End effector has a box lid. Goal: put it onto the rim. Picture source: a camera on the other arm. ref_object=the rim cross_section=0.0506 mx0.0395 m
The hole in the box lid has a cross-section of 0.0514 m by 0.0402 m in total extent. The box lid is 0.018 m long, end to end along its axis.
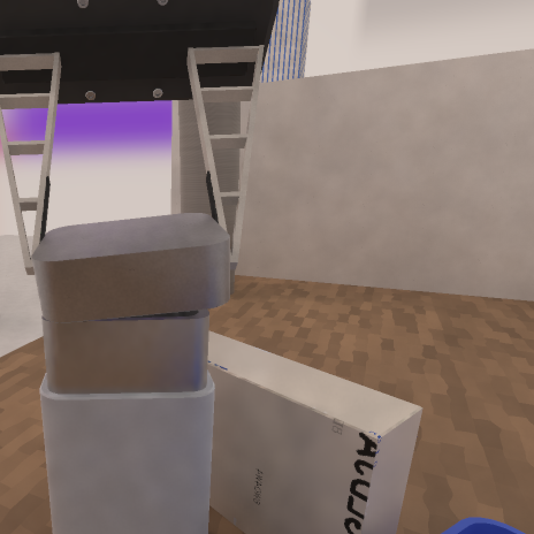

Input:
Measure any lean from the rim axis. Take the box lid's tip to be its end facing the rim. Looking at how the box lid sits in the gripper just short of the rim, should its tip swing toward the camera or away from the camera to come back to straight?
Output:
Its tip should swing 6° toward the camera.

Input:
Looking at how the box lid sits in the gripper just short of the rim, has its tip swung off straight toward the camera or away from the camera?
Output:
Its tip has swung 6° away from the camera.

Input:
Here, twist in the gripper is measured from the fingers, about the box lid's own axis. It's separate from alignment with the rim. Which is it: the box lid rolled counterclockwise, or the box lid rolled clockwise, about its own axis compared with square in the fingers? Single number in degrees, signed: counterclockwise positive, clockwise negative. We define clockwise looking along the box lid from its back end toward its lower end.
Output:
0

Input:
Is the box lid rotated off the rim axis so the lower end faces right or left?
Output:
Right

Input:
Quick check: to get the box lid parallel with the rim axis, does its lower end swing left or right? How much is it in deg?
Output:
Left, 4°

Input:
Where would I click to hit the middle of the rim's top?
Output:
[124, 301]

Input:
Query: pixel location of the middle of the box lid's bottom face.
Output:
[133, 288]

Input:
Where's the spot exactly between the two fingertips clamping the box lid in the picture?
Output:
[130, 268]

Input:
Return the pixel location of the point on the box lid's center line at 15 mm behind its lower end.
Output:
[129, 244]

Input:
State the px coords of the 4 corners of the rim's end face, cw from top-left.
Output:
[57, 288], [192, 285], [213, 318], [38, 322]

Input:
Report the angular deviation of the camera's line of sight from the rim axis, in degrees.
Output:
74°

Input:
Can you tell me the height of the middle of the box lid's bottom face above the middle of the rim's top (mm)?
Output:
4.2 mm

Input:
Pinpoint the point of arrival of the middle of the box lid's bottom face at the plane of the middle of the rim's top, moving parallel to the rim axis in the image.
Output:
[133, 301]
